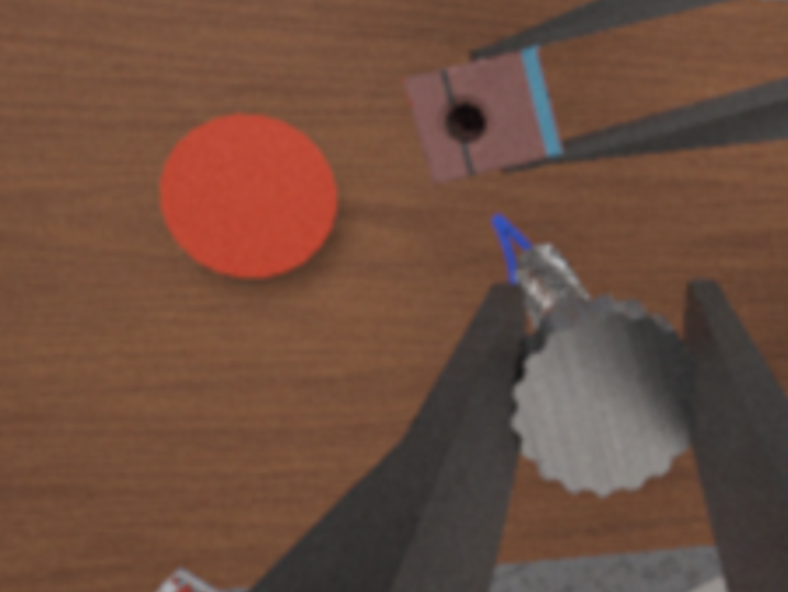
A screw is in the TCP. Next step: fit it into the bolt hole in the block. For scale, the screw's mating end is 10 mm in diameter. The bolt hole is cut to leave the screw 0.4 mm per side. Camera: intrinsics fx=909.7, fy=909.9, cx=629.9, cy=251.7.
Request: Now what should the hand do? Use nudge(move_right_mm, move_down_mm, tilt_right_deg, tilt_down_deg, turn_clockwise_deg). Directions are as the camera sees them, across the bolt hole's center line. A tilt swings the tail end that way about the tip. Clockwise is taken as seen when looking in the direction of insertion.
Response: nudge(-16.4, -21.9, -6, -2, 0)
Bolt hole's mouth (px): [465, 123]
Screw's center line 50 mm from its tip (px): [591, 367]
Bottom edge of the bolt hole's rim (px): [466, 145]
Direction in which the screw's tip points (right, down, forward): [-0.23, -0.24, 0.94]
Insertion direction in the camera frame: [-0.12, -0.21, 0.97]

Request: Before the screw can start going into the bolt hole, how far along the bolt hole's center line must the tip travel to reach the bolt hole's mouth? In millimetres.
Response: Can't tell exactly when looking along the axis: probably 60 to 85 mm. A side view would help.
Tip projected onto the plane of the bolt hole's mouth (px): [532, 207]
